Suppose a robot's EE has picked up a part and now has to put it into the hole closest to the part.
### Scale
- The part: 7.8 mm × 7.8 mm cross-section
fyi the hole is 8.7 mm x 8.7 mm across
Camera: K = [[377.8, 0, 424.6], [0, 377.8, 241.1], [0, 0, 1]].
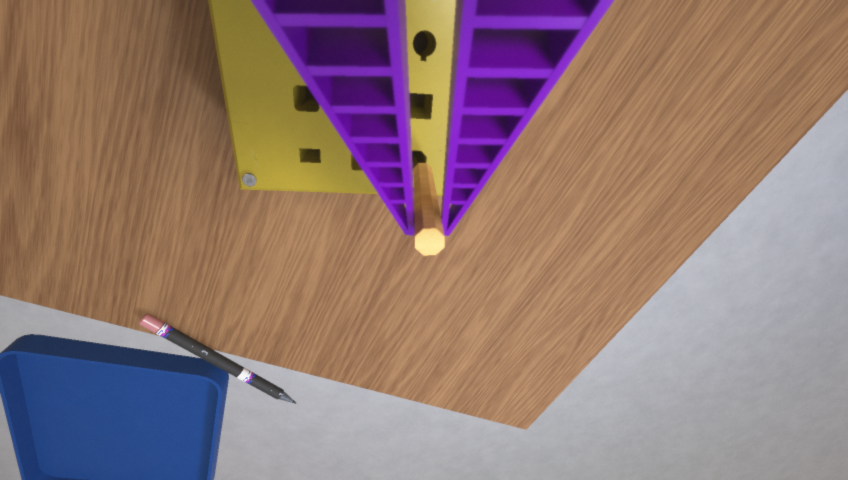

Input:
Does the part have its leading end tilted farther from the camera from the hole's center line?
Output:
Yes
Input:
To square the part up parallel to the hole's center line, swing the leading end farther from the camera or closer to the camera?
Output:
Closer
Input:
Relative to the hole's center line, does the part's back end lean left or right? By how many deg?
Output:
3° left
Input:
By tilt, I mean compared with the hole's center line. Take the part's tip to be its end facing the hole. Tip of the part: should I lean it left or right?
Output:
Left.
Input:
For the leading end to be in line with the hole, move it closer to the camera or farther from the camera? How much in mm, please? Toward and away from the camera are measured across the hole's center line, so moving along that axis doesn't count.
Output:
2.9 mm closer
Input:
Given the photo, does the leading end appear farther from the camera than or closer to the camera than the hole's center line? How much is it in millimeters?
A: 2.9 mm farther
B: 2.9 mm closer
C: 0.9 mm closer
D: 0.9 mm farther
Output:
A
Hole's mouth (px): (416,160)
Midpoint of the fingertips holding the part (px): (427,228)
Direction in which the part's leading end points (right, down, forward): [-0.03, -0.45, 0.89]
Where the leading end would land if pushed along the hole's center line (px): (420,166)
